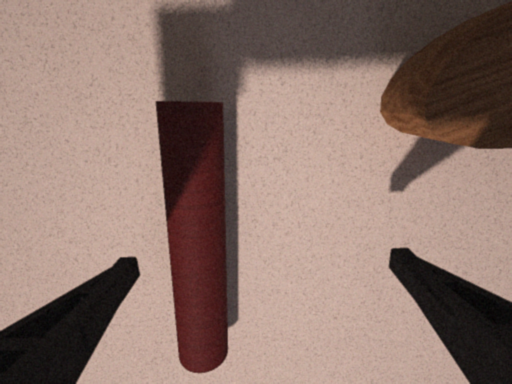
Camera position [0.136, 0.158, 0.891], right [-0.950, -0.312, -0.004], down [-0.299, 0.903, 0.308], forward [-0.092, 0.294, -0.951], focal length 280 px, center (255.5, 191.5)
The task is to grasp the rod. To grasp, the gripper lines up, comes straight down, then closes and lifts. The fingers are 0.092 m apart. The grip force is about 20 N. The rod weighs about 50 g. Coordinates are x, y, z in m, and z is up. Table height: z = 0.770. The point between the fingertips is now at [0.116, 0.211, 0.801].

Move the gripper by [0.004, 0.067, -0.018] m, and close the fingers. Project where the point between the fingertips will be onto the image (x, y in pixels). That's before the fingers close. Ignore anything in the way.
[211, 351]

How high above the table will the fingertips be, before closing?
0.012 m

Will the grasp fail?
No
